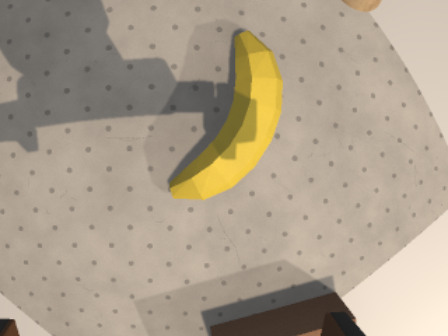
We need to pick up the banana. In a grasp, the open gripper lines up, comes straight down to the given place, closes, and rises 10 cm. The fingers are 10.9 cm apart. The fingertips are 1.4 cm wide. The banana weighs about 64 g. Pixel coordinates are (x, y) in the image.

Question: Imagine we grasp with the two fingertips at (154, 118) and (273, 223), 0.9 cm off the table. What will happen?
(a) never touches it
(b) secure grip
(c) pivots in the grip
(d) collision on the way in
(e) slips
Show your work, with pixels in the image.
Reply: Way in: clear.
The fingers overlap it by 1.8 cm from their tips.
Width at the pads: 3.1 cm
Once gripped, the pads press on it head-on.
Weight: about 64 g
Center of mass: (239, 125), 3.4 cm horizontally from the middle of where it's gripped
The pads can hold that.
Answer: b
